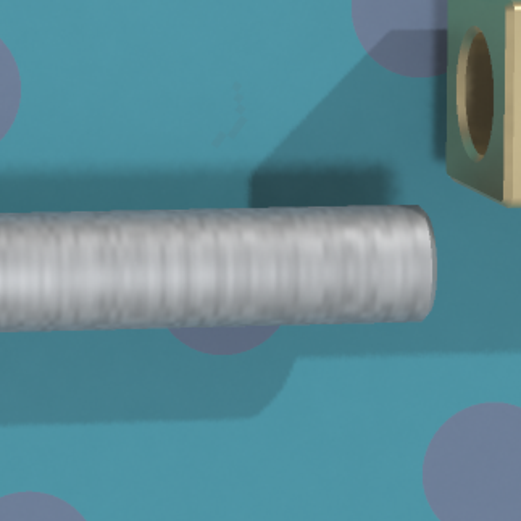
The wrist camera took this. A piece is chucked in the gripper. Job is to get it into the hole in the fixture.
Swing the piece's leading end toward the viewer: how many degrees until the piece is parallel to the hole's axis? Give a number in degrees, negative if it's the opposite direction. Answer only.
0
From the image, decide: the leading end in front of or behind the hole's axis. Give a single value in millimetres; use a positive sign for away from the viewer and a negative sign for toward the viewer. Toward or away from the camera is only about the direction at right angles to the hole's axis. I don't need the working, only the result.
2
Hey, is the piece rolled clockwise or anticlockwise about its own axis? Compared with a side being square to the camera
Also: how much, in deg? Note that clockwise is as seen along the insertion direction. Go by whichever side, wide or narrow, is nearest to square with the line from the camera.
clockwise, 11°
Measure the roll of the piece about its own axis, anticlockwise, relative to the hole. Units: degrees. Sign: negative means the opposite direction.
2
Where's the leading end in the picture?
[425, 262]
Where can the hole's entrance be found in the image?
[474, 93]
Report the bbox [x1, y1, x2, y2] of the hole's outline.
[458, 32, 491, 155]
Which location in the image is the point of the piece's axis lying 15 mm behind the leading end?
[188, 268]
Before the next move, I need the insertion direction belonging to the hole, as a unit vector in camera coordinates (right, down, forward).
[1.00, -0.01, 0.07]
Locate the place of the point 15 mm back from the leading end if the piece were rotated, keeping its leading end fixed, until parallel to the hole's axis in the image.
[188, 268]
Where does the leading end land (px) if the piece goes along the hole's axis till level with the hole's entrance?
[471, 261]
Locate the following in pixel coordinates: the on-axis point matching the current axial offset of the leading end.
[428, 94]
